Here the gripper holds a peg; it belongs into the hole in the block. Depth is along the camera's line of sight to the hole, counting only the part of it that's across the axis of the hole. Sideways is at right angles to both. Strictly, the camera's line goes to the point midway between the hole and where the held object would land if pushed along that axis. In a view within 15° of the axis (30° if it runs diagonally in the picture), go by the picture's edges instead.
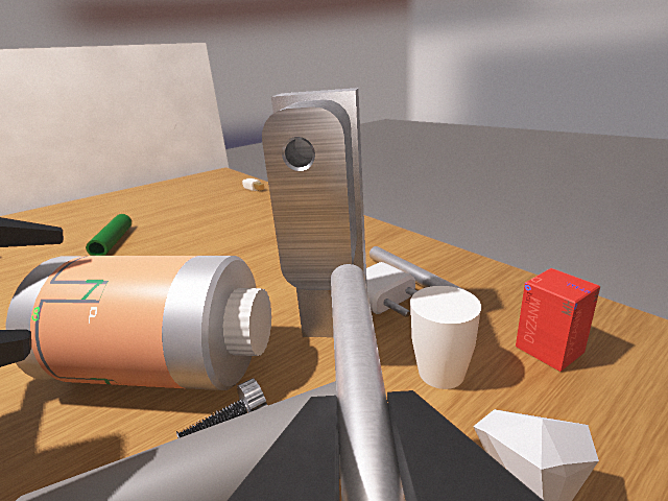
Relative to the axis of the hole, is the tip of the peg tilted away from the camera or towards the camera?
Towards
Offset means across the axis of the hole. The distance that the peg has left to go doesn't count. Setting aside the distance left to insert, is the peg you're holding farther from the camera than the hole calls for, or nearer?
Farther
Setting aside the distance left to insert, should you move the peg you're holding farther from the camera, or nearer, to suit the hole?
Nearer
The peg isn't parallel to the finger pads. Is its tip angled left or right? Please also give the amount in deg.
Left, 1 degree
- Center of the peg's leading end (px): (347, 278)
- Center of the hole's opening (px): (298, 154)
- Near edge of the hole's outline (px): (303, 140)
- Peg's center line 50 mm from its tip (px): (364, 423)
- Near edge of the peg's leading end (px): (354, 265)
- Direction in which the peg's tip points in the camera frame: [-0.03, -0.51, 0.86]
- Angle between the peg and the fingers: 22 degrees
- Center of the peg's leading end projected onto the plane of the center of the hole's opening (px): (356, 227)
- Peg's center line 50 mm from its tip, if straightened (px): (325, 406)
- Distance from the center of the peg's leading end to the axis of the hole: 37.0 mm
